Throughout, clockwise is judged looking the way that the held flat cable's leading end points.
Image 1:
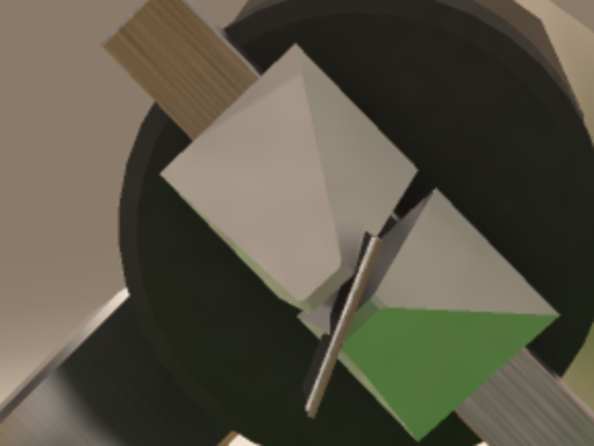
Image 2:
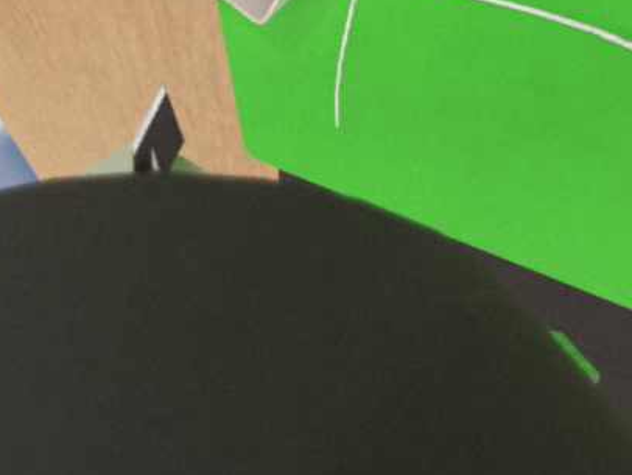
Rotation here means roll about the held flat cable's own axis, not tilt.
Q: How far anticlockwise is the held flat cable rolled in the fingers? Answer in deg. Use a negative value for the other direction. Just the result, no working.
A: -25
